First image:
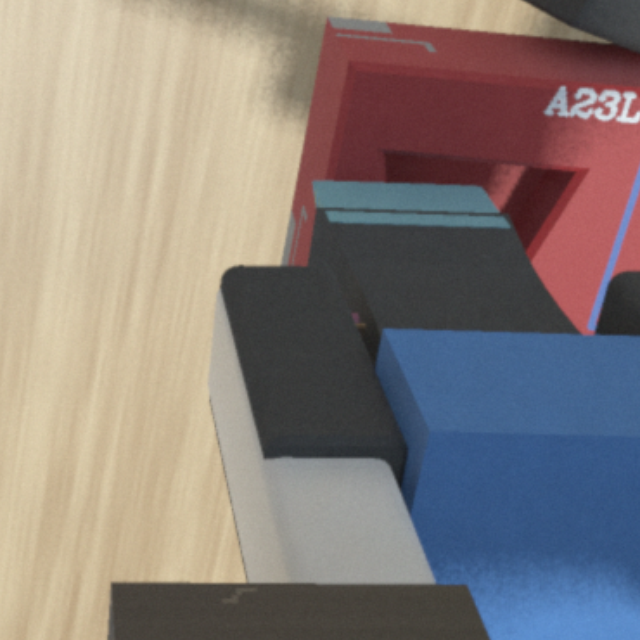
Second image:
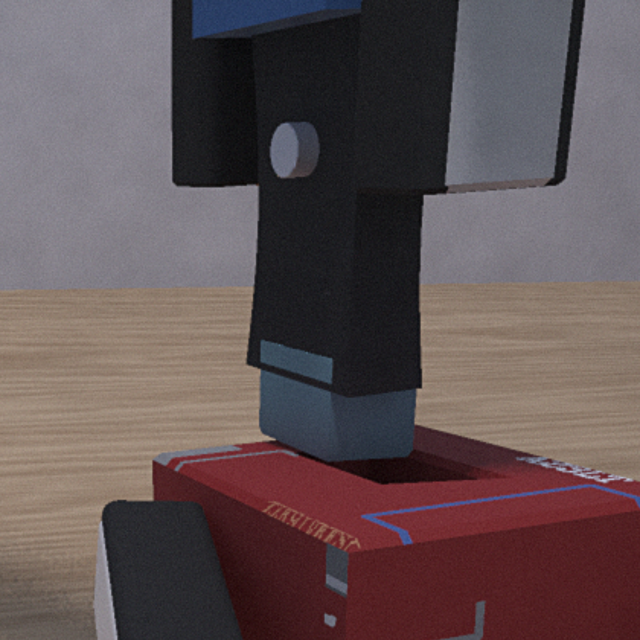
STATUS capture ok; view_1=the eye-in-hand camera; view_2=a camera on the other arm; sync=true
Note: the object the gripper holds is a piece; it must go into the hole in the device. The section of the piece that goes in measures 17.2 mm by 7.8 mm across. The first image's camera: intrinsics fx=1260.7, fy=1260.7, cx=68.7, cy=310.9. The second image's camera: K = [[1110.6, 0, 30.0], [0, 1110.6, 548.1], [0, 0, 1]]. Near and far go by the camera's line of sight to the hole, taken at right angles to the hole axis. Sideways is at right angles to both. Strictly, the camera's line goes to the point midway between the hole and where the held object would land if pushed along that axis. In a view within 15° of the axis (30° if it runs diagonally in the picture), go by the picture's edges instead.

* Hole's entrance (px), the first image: [470, 208]
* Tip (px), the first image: [388, 216]
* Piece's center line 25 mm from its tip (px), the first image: [458, 344]
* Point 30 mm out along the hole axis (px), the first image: [559, 360]
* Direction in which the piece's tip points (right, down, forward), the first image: [-0.02, -0.50, 0.86]
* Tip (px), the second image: [325, 442]
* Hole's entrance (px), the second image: [385, 461]
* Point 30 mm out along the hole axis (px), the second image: [399, 122]
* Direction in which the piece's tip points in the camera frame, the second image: [0.05, 0.94, 0.34]
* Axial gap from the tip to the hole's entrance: 0.6 mm
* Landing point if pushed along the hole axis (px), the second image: [325, 447]
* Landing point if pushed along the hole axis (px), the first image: [387, 213]
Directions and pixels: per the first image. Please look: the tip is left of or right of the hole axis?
Left
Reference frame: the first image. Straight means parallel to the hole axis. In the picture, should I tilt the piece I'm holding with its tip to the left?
No
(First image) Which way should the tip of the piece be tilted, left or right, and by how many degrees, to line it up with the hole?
Right, 2 degrees
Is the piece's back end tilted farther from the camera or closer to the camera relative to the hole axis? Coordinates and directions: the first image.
Farther
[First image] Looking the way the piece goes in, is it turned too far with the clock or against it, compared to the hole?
Against it
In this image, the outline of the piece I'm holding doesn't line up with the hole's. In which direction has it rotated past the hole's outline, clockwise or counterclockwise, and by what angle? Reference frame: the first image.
Counterclockwise, 2°.
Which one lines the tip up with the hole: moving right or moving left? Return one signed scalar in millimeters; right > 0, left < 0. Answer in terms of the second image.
5.7
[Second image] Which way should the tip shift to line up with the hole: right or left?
Right
